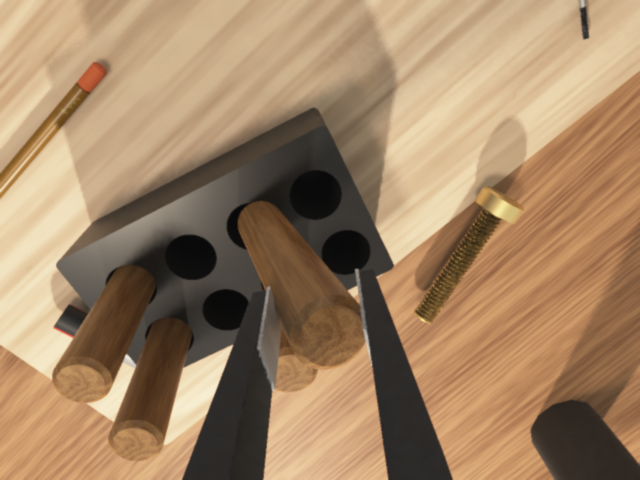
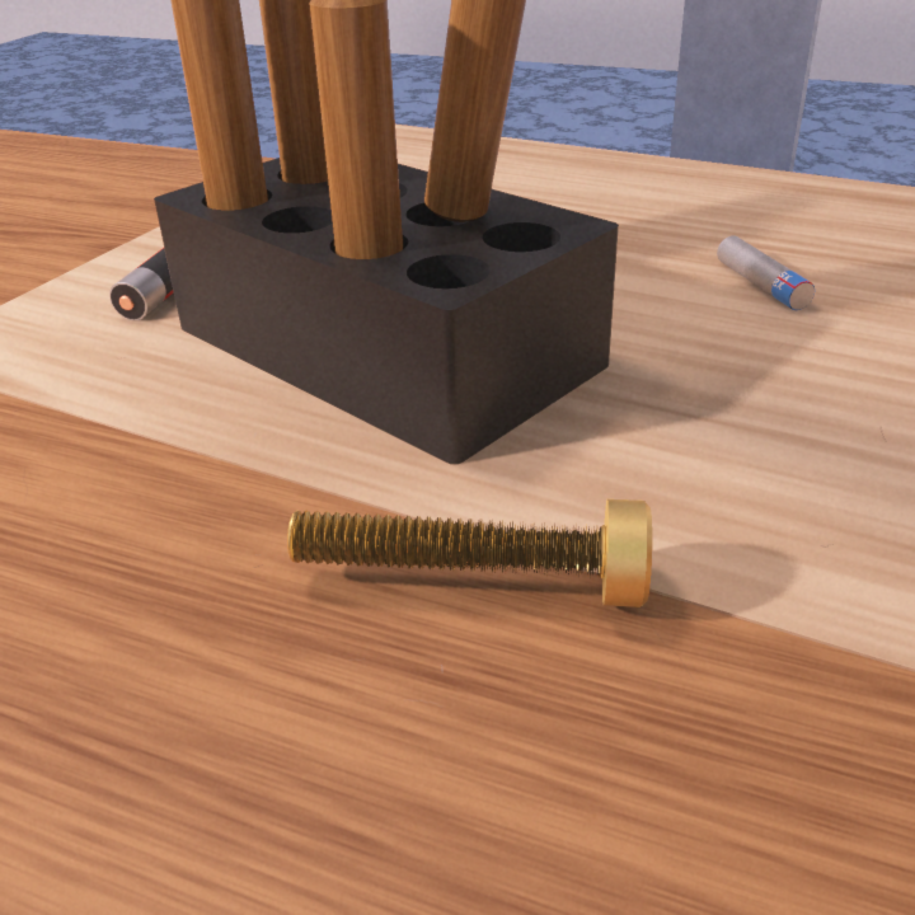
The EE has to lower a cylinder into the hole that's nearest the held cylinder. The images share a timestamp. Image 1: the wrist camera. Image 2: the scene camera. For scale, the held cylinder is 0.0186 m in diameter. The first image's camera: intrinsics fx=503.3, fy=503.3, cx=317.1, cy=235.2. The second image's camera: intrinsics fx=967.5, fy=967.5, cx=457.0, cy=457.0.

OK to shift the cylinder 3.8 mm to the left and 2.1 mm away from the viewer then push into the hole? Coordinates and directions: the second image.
No. Swing the cylinder's rear end 10 degrees to the left and 8 degrees away from the viewer, pivoting on its leading end. Then make that move, and push it straight in.
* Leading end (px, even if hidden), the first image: (259, 222)
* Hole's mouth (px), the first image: (252, 227)
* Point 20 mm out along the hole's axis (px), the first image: (250, 246)
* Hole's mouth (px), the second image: (442, 212)
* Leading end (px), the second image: (455, 209)
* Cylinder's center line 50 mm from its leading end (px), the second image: (483, 32)
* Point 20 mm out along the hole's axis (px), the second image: (440, 144)
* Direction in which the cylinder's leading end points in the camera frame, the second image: [-0.15, 0.74, 0.66]
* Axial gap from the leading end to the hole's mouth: 1.8 mm
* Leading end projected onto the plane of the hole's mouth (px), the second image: (455, 215)
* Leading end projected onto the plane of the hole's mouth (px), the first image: (260, 220)
